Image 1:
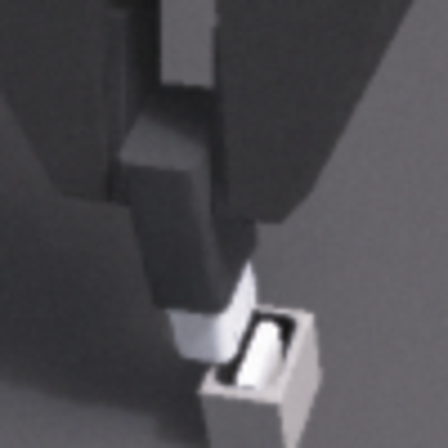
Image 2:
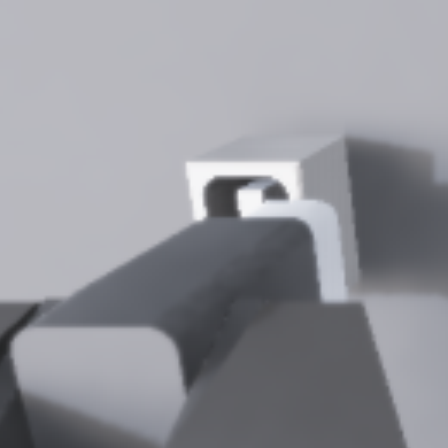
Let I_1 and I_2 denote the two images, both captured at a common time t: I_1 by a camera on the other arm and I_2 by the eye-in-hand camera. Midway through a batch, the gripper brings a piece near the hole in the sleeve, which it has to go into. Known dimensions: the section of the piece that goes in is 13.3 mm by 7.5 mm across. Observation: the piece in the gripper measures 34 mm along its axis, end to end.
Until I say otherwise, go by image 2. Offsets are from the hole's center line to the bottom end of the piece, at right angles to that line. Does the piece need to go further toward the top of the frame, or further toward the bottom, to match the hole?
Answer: Further toward the top

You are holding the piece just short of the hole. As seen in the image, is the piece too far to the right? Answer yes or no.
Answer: Yes

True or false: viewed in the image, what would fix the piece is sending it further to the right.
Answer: False
